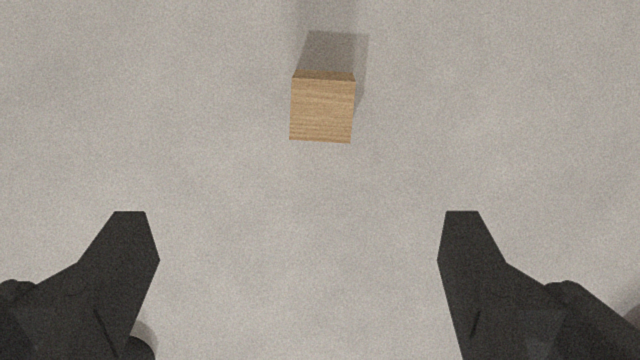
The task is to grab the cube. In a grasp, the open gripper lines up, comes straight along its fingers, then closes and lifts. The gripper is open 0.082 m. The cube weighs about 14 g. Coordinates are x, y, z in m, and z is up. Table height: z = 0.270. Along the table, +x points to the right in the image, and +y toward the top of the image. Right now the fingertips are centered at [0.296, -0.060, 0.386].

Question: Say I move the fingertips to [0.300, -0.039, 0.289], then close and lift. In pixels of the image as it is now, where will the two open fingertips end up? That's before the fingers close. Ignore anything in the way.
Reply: [230, 96] and [407, 94]

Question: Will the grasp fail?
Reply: No.

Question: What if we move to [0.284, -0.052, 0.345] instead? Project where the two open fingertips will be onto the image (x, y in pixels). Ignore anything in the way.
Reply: [156, 161] and [382, 161]

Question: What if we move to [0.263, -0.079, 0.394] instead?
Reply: [36, 307] and [322, 308]

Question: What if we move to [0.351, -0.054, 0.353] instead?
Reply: [341, 178] and [580, 177]

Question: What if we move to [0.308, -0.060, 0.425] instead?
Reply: [141, 327] and [539, 329]

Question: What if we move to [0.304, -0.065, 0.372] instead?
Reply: [194, 230] and [452, 230]

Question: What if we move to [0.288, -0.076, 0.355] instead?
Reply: [166, 236] and [394, 236]

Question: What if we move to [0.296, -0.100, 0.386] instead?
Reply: [169, 348] and [428, 350]
